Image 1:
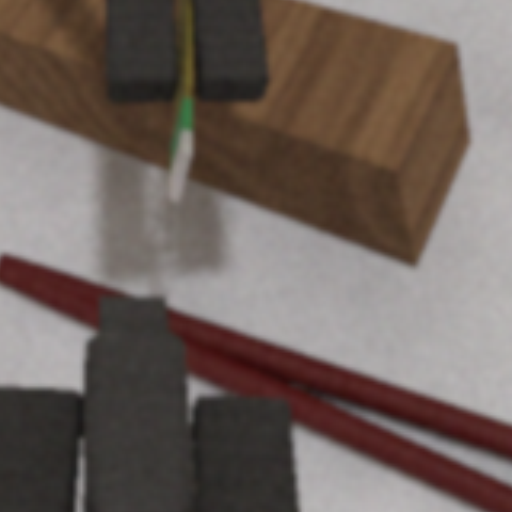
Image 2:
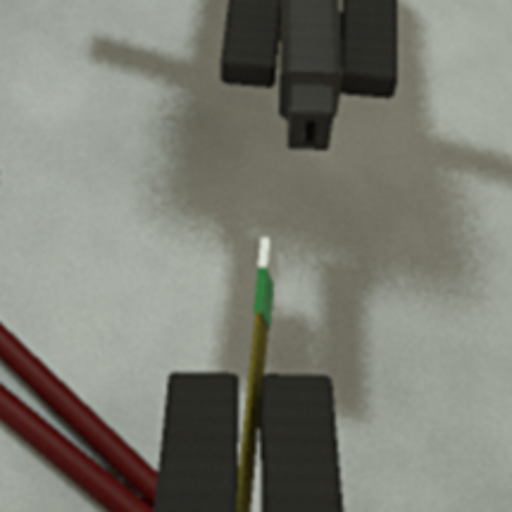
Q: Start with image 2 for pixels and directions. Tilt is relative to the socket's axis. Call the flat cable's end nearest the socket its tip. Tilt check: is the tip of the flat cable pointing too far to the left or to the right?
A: right
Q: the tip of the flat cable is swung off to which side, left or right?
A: right
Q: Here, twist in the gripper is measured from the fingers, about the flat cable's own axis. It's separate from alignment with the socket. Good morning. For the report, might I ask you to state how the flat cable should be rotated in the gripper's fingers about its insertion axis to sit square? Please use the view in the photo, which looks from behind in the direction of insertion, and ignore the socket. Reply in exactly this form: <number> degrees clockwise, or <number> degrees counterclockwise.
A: 10 degrees clockwise
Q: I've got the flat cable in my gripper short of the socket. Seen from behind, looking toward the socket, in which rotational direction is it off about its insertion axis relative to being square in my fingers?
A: Counter-clockwise
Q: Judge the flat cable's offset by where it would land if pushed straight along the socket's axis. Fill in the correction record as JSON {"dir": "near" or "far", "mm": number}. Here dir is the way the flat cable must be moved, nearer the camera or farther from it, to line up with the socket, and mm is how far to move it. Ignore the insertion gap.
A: {"dir": "far", "mm": 4}
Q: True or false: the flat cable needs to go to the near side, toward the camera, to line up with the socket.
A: False
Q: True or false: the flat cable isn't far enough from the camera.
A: True
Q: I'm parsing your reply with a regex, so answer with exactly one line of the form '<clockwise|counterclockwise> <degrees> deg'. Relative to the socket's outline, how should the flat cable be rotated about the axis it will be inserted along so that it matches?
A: clockwise 10 deg
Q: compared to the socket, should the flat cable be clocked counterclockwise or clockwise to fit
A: clockwise
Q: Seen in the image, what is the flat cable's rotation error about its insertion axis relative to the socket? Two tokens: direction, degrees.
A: anticlockwise 10
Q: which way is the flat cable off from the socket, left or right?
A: left
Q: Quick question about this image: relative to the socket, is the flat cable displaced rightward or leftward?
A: It's displaced leftward.
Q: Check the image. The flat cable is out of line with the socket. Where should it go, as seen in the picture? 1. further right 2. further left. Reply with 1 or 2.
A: 1
